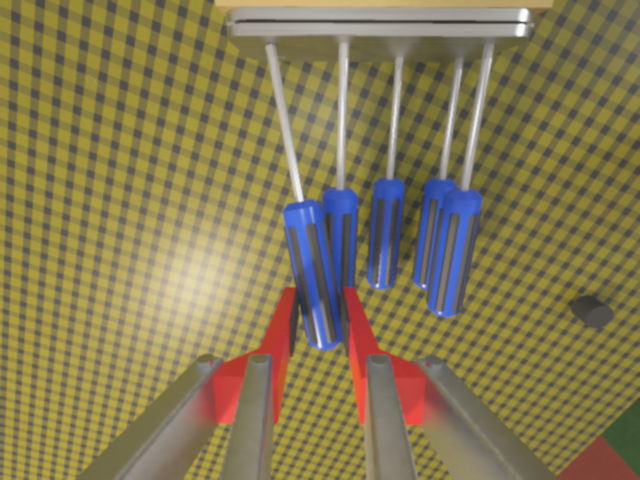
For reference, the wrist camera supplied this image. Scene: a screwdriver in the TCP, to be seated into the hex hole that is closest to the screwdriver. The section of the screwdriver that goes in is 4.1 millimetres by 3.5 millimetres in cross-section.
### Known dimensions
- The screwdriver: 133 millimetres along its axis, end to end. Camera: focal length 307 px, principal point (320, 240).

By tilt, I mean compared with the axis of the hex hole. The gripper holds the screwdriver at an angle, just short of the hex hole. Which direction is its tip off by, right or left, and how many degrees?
Left, 9 degrees
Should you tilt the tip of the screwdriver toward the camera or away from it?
toward
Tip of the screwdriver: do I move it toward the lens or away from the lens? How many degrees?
Toward the lens, 14°
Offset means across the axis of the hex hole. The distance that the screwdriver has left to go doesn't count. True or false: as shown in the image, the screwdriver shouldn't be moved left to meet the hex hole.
True
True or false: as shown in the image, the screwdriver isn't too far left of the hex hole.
False
